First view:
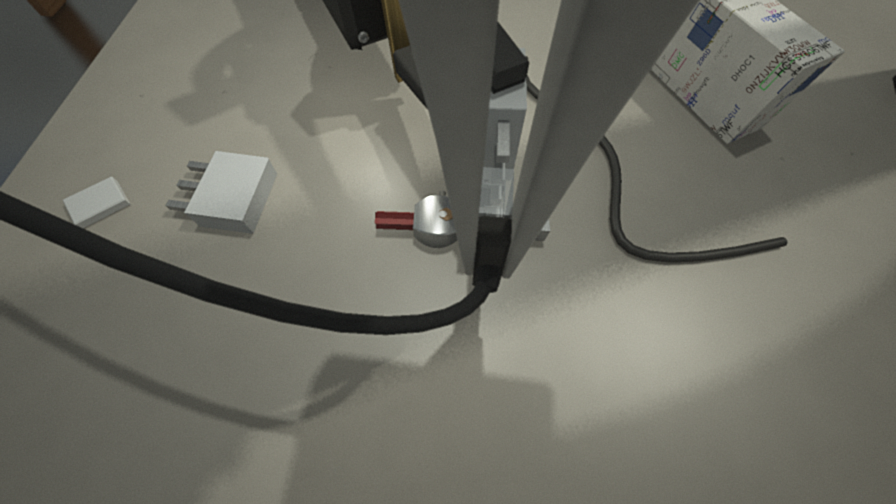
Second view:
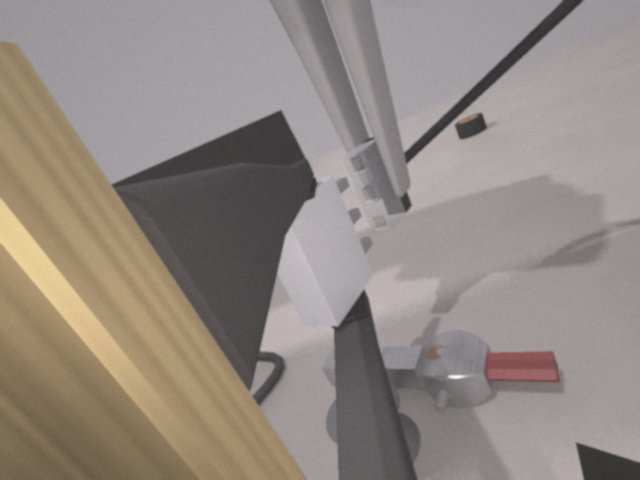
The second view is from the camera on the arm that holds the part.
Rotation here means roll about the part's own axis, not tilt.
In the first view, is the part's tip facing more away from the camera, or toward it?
Toward
